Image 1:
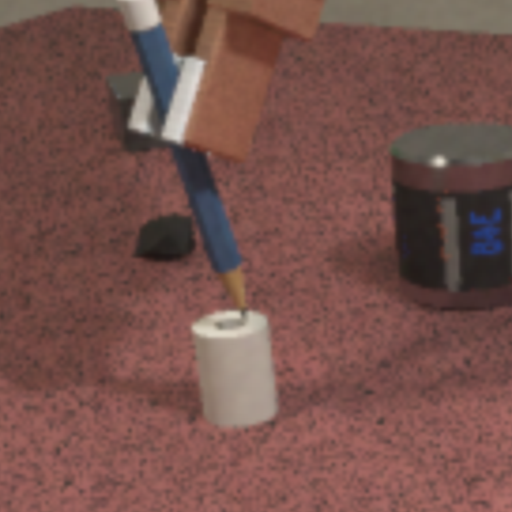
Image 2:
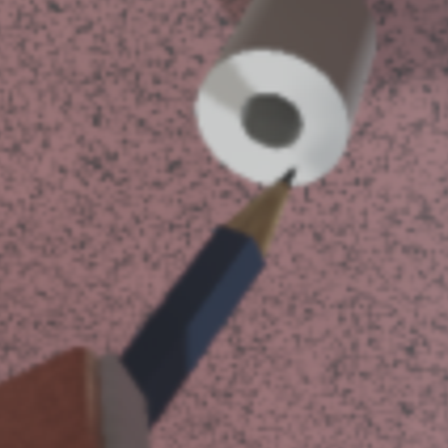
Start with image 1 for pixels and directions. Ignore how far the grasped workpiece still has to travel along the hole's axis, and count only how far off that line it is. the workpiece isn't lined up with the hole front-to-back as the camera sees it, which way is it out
forward, toward the camera

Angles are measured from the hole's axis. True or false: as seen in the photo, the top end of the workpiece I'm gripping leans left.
True

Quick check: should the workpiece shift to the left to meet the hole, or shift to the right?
It should shift to the left.

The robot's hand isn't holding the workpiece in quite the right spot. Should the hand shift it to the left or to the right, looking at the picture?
It should shift it to the left.

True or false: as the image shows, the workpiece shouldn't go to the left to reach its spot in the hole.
False

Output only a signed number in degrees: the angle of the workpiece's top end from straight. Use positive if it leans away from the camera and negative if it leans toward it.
-6.7

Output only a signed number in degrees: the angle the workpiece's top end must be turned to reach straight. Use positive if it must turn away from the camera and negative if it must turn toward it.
6.7

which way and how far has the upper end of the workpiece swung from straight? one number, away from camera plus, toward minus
-6.7°
